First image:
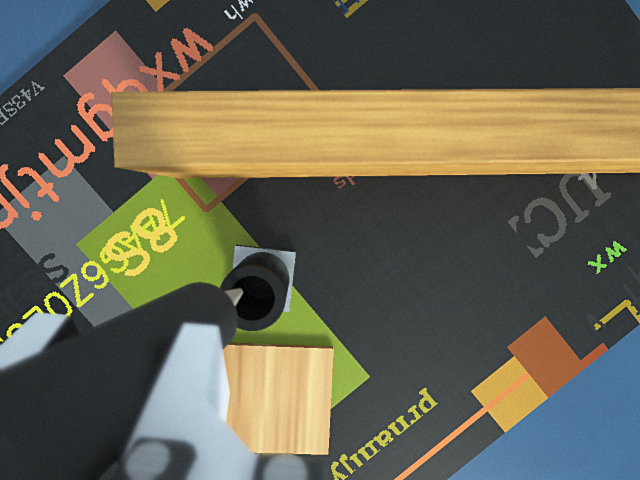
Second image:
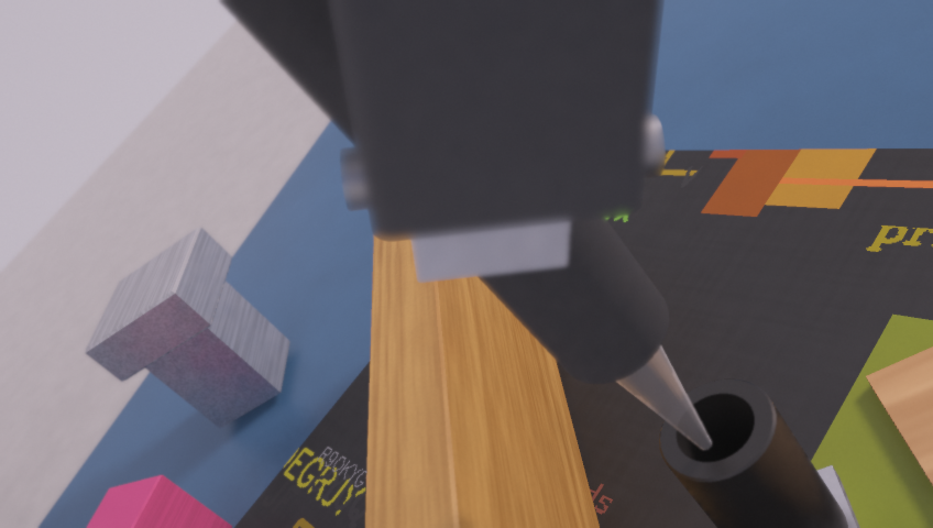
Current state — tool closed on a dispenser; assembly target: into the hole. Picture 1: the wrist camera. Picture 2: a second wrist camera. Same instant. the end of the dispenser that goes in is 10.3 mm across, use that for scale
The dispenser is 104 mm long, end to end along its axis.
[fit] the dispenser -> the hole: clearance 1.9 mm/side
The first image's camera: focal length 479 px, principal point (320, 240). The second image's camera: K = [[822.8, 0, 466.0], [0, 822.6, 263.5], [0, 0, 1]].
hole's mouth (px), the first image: (251, 298)
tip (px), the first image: (239, 291)
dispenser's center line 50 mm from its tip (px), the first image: (175, 337)
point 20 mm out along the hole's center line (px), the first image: (243, 313)
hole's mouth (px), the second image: (714, 426)
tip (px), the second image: (705, 444)
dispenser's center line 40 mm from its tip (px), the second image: (594, 310)
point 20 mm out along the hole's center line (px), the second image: (662, 354)
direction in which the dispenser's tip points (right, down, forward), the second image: [0.55, 0.59, 0.58]
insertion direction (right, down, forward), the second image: [0.56, 0.67, 0.49]
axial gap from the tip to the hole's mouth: 1.2 mm
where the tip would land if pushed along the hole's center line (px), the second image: (708, 448)
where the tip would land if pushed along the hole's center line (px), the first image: (240, 291)

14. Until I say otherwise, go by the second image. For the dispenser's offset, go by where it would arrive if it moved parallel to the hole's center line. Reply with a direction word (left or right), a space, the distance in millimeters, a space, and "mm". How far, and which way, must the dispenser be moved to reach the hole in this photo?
right 2.9 mm

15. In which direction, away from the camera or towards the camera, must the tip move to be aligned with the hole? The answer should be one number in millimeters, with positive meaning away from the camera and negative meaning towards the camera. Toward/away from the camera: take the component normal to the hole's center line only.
3.1

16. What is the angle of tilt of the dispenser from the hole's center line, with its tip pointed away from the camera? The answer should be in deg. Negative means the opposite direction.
7

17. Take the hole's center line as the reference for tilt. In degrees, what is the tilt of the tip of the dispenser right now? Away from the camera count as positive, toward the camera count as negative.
+7°

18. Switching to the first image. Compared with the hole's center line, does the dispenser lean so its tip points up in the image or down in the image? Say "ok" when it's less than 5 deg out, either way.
ok

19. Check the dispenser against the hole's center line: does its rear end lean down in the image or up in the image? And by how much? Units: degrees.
up, 1 deg
